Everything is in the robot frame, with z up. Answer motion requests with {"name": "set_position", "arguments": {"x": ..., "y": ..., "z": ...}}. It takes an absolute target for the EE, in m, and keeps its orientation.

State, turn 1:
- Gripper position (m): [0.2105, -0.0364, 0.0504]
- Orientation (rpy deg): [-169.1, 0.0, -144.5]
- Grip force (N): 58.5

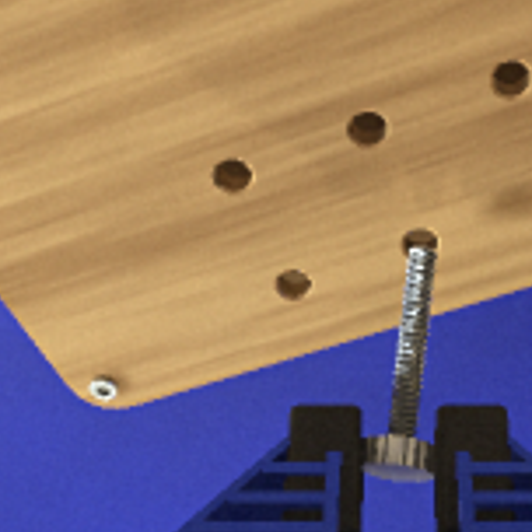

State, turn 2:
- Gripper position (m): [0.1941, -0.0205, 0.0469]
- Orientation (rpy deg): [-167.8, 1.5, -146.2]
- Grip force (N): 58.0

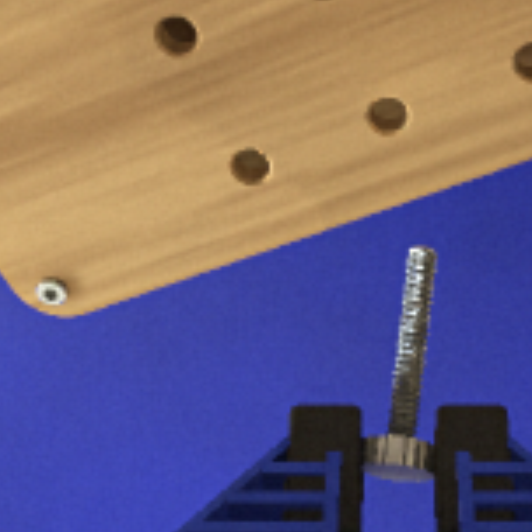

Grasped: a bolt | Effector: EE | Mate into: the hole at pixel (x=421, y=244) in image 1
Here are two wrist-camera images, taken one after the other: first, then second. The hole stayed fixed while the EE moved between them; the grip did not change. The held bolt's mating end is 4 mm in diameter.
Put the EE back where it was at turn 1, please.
{"name": "set_position", "arguments": {"x": 0.2105, "y": -0.0364, "z": 0.0504}}
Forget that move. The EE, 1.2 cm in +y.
{"name": "set_position", "arguments": {"x": 0.1941, "y": -0.0085, "z": 0.0469}}
